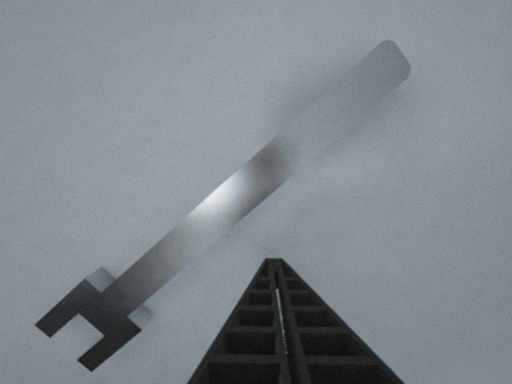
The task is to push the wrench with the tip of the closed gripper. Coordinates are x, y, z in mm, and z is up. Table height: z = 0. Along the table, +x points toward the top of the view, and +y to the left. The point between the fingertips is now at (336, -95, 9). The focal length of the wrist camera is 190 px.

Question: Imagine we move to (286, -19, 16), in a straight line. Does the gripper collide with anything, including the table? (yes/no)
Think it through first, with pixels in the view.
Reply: Path of the gripper's tip: (273, 266) to (155, 343)
Height above the table: 9 mm to 16 mm
Nothing is in the way.
Answer: no

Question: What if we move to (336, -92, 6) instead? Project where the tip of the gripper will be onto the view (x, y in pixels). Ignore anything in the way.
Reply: (268, 264)

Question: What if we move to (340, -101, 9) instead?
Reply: (282, 260)

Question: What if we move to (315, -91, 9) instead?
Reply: (267, 296)
